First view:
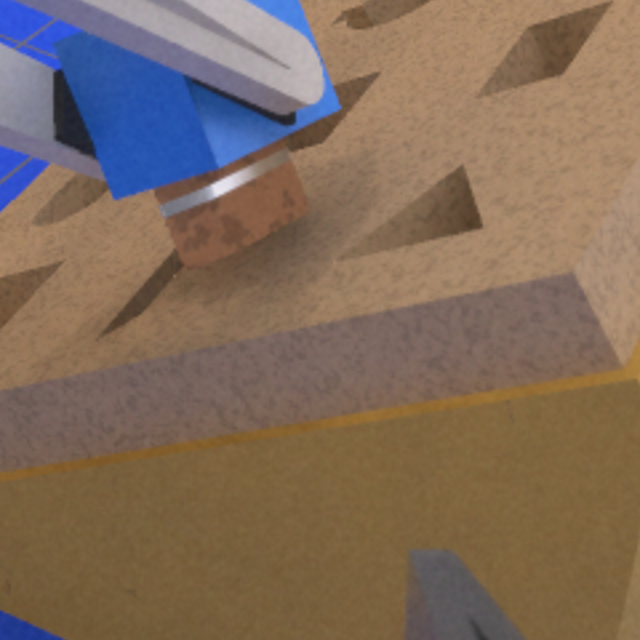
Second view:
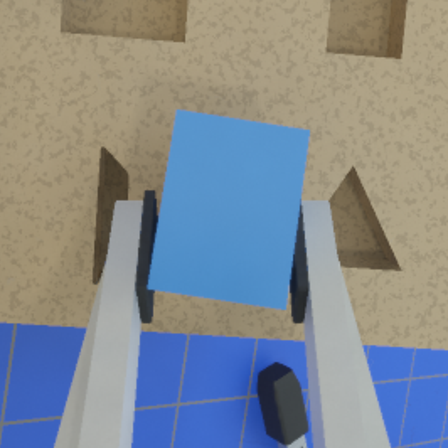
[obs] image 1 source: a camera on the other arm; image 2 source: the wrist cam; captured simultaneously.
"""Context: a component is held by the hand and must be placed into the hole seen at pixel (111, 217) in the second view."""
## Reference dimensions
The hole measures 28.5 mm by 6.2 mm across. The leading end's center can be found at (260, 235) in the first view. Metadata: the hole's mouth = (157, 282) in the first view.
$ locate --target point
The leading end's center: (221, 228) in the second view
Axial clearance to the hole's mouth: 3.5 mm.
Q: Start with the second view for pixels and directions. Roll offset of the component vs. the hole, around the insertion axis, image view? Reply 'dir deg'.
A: cw 4.7

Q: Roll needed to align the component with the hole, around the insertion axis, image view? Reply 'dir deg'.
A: ccw 4.7

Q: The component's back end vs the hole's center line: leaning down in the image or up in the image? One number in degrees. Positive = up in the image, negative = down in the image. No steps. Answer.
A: 14.5

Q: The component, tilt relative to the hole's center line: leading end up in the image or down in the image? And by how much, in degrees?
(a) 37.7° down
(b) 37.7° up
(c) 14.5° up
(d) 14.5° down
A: d

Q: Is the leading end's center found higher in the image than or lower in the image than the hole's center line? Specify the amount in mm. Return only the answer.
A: Lower, 1.9 mm

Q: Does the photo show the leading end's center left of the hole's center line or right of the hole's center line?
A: Right

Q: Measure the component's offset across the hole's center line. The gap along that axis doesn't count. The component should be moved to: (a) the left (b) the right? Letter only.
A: a

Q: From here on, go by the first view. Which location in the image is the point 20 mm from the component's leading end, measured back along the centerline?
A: (209, 104)

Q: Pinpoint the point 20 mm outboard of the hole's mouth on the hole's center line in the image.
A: (92, 171)

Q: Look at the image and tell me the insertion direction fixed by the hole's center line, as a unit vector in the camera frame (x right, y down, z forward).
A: [0.48, 0.85, 0.22]

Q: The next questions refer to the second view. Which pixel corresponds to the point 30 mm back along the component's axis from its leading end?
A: (228, 212)

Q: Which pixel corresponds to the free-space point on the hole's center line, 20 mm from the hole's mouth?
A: (100, 234)

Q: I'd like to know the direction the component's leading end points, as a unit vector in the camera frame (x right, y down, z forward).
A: [-0.04, 0.15, 0.99]

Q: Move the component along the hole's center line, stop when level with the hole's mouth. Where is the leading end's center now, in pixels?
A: (220, 225)

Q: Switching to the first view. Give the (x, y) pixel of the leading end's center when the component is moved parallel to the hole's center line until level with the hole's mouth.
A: (271, 255)

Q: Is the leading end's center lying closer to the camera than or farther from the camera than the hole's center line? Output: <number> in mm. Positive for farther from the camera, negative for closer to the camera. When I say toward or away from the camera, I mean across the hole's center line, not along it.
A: -15.1

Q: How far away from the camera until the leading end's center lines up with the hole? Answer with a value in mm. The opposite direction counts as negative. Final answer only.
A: 15.1
